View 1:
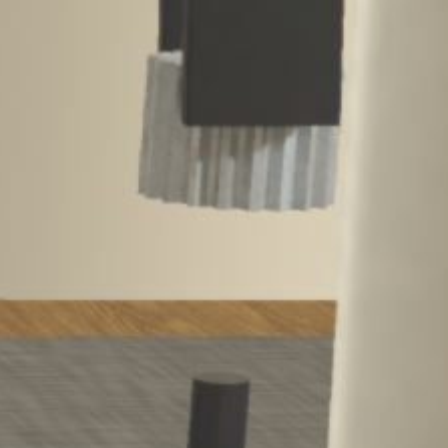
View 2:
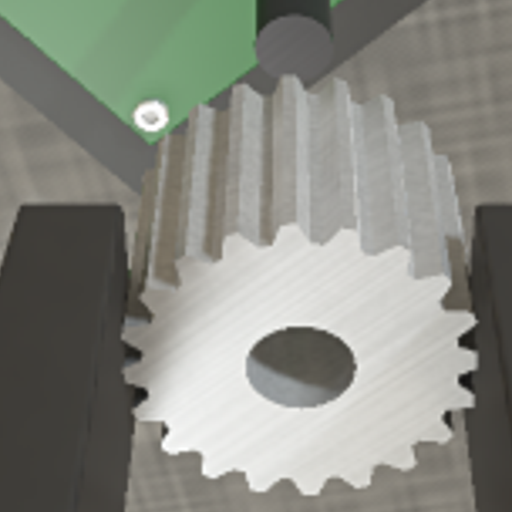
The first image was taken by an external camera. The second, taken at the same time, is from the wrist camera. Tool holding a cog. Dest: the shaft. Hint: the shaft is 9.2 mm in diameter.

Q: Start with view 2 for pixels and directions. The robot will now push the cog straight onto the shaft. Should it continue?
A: Yes. It's lined up and straight, so push it straight on.
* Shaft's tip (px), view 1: x=221, y=377
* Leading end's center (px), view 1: x=235, y=197
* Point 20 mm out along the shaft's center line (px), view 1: x=231, y=254
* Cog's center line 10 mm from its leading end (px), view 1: x=240, y=135
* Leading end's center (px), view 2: x=298, y=207
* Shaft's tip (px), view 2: x=294, y=49
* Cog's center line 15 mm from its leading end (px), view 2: x=300, y=312
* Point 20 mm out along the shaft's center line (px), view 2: x=296, y=151
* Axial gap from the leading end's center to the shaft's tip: 29.2 mm
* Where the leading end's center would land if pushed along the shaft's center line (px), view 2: x=294, y=49
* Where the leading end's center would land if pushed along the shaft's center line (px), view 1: x=221, y=377
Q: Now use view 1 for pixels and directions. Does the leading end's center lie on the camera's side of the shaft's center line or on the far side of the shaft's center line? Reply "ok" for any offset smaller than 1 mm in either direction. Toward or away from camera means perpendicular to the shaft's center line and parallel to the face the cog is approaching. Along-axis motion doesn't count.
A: ok
